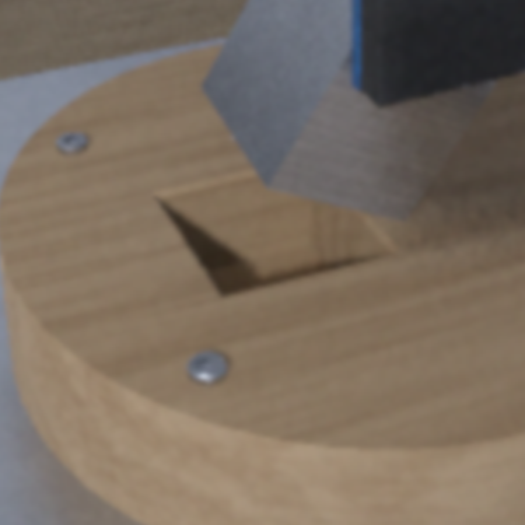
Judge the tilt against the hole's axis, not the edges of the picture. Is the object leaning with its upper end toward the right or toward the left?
Its upper end is leaning toward the right.

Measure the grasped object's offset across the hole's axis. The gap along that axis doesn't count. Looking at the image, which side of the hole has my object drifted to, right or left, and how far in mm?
Right, 3.7 mm

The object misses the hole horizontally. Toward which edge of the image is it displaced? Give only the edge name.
right

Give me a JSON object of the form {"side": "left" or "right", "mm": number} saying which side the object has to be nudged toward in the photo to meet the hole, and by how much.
{"side": "left", "mm": 3.7}

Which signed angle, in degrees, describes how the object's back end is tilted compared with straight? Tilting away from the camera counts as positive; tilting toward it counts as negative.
+7°

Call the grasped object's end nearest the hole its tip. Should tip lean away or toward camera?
away

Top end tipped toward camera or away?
away

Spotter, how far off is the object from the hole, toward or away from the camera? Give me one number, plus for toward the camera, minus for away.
-1.8 mm

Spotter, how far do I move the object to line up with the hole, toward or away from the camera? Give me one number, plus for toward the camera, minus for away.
+1.8 mm
